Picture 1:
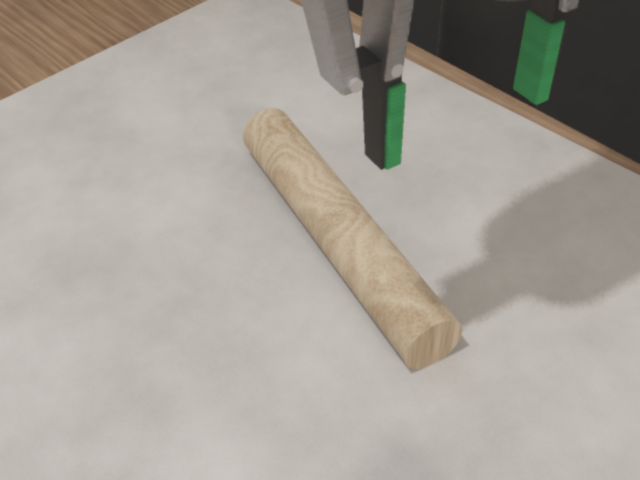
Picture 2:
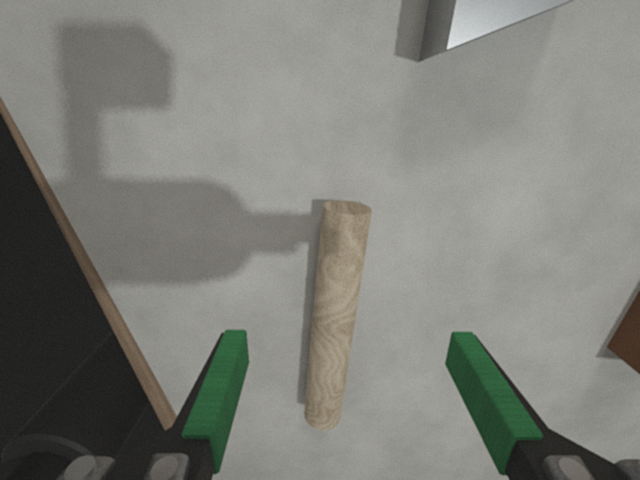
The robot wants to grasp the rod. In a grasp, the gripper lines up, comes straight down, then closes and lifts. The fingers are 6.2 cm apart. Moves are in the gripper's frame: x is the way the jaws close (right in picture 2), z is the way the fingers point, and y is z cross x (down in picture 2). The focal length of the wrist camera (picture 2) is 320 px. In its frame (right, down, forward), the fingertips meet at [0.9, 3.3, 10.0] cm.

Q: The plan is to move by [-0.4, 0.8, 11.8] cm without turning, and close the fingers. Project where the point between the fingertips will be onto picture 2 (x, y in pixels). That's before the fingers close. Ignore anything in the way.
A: [325, 234]

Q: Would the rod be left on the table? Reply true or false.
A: false

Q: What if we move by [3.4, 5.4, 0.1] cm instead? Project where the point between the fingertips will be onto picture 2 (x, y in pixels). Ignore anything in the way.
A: [431, 461]

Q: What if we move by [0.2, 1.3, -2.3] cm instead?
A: [361, 447]

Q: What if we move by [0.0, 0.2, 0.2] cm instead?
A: [347, 346]

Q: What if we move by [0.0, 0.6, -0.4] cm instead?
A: [348, 371]
